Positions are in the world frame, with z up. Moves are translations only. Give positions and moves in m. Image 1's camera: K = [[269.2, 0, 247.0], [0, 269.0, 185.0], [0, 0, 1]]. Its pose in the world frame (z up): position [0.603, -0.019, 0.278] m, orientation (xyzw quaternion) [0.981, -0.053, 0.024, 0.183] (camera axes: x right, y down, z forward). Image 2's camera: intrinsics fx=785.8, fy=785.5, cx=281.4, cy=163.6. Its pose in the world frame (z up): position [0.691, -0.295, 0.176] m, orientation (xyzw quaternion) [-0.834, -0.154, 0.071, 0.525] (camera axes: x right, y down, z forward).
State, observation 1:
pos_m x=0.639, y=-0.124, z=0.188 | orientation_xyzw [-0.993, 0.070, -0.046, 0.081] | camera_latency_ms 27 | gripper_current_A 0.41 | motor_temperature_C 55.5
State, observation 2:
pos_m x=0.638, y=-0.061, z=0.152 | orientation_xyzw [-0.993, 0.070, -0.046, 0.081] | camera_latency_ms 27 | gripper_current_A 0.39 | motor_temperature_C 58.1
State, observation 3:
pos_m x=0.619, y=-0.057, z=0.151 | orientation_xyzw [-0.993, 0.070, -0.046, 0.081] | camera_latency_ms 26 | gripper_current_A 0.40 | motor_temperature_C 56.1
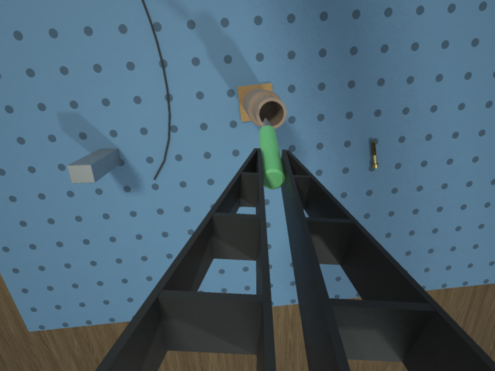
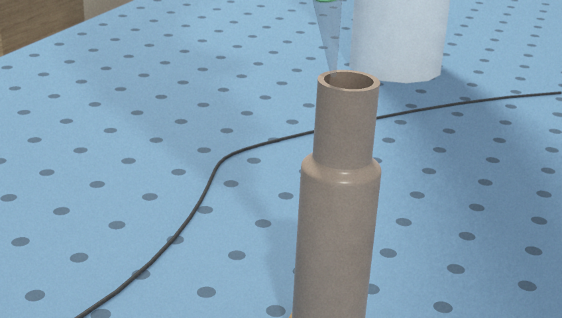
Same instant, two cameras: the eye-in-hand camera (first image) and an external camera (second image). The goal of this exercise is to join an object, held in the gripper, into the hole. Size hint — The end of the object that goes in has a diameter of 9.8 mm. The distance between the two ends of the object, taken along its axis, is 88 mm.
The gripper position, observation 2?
x=0.638, y=-0.061, z=0.152
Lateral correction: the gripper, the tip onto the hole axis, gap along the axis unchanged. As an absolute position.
x=0.624, y=-0.054, z=0.151
